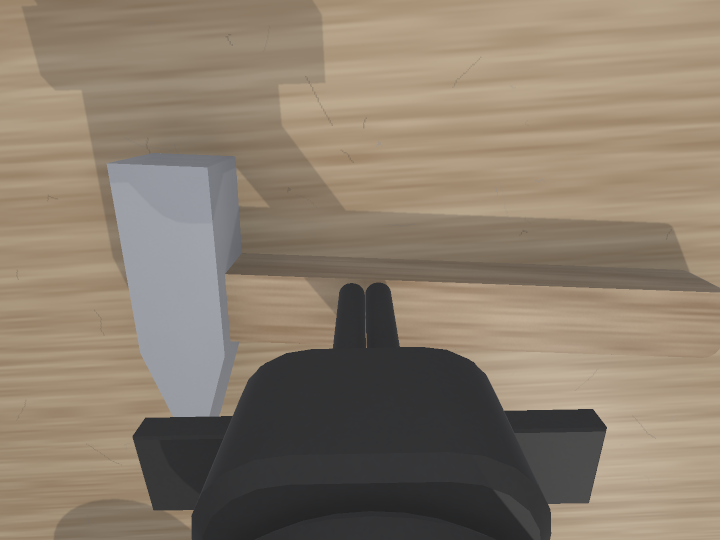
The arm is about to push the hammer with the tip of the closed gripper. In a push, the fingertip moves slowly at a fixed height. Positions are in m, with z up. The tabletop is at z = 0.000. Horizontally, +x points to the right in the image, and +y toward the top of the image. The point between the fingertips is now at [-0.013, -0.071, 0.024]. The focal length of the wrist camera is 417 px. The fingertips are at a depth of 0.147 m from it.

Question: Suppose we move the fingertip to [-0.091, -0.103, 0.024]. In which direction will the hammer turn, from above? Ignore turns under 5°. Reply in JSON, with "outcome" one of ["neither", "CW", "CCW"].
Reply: {"outcome": "CW"}

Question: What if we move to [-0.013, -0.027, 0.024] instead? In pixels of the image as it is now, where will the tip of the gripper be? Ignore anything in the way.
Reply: [368, 179]

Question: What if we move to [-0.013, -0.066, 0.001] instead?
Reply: [364, 268]

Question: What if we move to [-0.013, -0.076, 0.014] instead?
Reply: [364, 305]

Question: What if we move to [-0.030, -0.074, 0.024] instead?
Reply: [319, 313]

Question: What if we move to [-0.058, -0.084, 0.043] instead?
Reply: [227, 369]

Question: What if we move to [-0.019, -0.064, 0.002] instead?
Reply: [349, 266]
